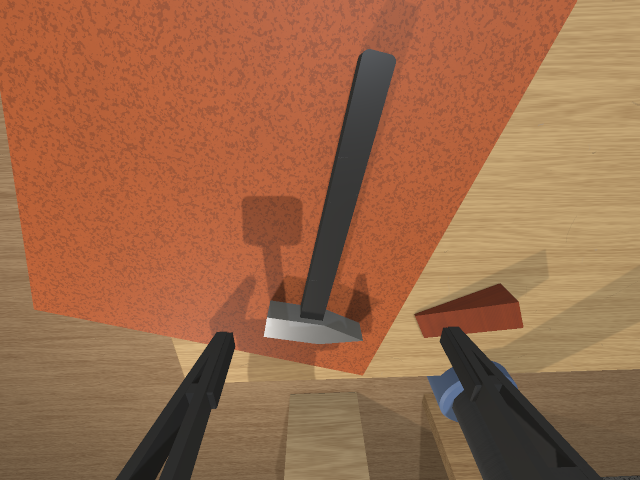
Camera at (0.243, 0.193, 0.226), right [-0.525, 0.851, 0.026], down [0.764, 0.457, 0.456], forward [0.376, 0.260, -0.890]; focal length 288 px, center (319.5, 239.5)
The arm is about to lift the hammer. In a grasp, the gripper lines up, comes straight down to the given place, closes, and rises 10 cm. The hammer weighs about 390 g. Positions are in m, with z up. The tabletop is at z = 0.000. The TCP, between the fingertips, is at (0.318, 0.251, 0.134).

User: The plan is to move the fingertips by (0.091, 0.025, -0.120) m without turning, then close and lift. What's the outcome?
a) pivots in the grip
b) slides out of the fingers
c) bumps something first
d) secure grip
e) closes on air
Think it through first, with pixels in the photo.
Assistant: Open fingertips: (248, 313) and (343, 311)
Their height above the table: 0.014 m
Way in: clear.
The fingers overlap it by 0.010 m from their tips.
Width at the pads: 0.054 m
Once gripped, the pads press on it about 10° from head-on.
Weight: about 390 g
Center of mass: (309, 311), 0.017 m horizontally from the middle of where it's gripped
The pads can hold that.
Answer: d

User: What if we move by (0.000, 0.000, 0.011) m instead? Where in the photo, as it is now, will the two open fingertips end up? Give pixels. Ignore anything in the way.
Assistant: (227, 360) and (451, 354)

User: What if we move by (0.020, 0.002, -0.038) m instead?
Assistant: (239, 312) and (394, 308)

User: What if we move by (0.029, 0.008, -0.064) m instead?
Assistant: (249, 298) and (382, 295)

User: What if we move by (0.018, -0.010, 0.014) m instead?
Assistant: (183, 385) and (405, 379)

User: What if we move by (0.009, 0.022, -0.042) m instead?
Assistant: (279, 308) and (430, 304)

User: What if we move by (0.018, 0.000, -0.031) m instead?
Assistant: (233, 317) and (396, 313)

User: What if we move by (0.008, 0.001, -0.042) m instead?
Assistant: (248, 292) and (403, 289)

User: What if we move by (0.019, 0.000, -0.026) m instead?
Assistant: (231, 324) and (398, 320)
